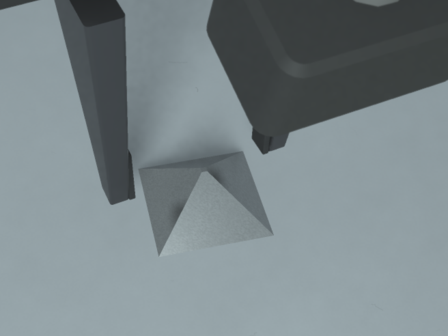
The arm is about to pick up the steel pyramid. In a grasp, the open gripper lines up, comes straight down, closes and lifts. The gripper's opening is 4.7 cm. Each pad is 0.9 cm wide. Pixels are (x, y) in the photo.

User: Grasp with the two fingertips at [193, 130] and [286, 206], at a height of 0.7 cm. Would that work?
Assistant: No.
